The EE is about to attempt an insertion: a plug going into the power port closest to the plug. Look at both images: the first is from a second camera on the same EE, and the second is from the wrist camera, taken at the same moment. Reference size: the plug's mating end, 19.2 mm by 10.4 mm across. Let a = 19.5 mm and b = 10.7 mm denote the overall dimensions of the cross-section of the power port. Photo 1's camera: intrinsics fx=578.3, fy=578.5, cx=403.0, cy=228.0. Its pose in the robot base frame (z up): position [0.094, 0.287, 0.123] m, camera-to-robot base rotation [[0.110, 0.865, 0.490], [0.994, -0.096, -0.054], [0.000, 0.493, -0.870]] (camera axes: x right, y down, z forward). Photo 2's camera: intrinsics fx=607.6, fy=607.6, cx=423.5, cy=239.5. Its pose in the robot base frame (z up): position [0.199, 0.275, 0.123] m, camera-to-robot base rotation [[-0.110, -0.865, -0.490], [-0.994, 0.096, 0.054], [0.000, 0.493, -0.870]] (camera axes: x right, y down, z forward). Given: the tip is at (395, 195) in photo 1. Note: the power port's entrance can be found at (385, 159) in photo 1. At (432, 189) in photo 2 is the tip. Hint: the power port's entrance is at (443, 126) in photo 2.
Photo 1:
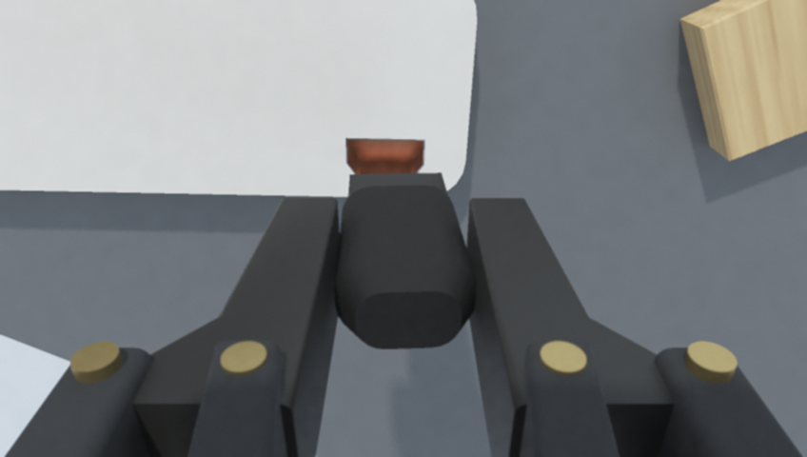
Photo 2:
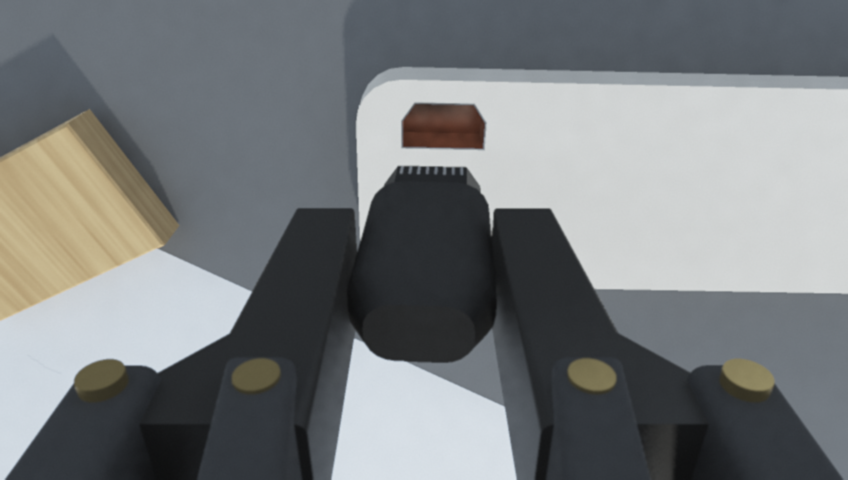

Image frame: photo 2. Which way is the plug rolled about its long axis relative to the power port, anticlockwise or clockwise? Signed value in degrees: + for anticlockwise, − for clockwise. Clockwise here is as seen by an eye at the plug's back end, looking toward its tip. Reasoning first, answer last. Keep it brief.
Across its tip, its midline runs from (384, 188) to (480, 190)
Matched to the power port, that would run from (384, 187) to (480, 191)
So it's rolled about 1° anticlockwise
Answer: 1
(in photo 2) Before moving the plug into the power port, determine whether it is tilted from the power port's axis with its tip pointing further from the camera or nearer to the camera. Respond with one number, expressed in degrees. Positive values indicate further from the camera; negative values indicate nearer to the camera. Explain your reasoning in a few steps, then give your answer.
Tip at (432, 189)
30 mm back along its center line: (424, 275)
If it were straight, that would be at (434, 269)
The difference has a component of 5.2 px further from the camera
At about 5.37 px/mm, that's 5.2 / 5.37 = 1.0 mm
Its back end leans asin(1.0 / 30) = 2° that way, so its tip points nearer to the camera
Answer: -2
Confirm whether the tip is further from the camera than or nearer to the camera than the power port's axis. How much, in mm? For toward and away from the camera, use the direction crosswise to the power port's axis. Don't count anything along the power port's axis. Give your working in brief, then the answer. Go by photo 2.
Photo 2: tip at (432, 189), power port at (443, 126)
Photo 1: tip at (395, 195), power port at (385, 159)
Let g be the gap along the axis, d the offset away from photo 2's camera, and s the offset to the right in photo 2
s ≈ -3.3 mm
In photo 2 it looks 12.0 mm out along the axis: 0.33 g + 0.94 d + 0.03 s = 12.0
In photo 1 it looks 7.4 mm out along the axis: 0.39 g - 0.91 d + 0.13 s = 7.4
Solving: g = 27.5 mm, d = 3.2 mm
Answer: 3.2 mm further
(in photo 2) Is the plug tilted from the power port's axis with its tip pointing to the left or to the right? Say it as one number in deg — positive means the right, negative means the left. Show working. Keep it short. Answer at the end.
Tip at (432, 189)
30 mm back along its center line: (424, 275)
If it were straight, that would be at (434, 269)
The difference has a component of 10.6 px to the left
At about 6.36 px/mm, that's 10.6 / 6.36 = 1.7 mm
Its back end leans asin(1.7 / 30) = 3° that way, so its tip points to the right
Answer: 3
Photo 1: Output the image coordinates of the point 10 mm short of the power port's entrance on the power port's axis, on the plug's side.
(384, 175)
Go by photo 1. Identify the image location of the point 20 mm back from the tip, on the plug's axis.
(400, 240)
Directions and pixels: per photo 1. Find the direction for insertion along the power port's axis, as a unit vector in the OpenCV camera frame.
[0.00, -0.49, 0.87]
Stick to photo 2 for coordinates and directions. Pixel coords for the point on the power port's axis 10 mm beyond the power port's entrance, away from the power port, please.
(444, 141)
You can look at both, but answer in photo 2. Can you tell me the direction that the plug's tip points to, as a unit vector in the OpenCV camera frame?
[0.05, -0.52, 0.85]
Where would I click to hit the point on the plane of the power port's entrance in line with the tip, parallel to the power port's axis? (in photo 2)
(430, 140)
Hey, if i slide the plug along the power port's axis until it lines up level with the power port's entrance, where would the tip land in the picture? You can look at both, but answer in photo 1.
(397, 147)
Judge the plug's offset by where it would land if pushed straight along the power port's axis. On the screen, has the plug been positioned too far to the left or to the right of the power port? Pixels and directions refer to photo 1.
It has been positioned too far to the right.
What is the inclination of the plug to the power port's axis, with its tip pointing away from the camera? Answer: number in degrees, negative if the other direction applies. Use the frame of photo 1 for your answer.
2
